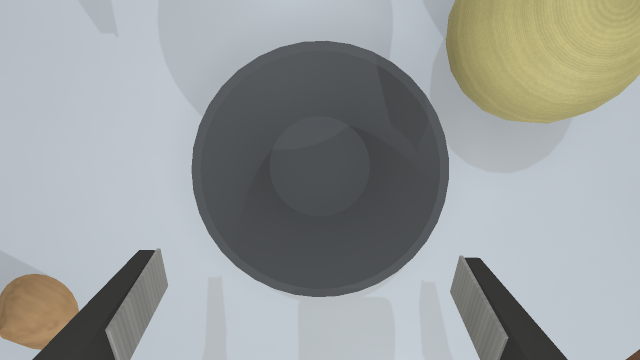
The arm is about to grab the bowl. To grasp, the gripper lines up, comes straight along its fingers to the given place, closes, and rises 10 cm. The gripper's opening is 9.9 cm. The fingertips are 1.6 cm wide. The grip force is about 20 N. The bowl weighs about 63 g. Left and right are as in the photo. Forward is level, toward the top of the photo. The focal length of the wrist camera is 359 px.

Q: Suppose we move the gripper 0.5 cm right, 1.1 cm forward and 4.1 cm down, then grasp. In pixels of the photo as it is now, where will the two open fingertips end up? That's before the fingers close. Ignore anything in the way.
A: (212, 209) and (431, 214)

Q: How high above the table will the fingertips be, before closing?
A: 1.5 cm

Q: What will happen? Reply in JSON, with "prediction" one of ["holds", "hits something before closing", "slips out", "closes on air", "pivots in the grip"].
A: {"prediction": "holds"}

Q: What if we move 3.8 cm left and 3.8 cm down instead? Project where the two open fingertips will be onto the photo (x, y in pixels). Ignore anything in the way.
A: (114, 235) and (337, 241)
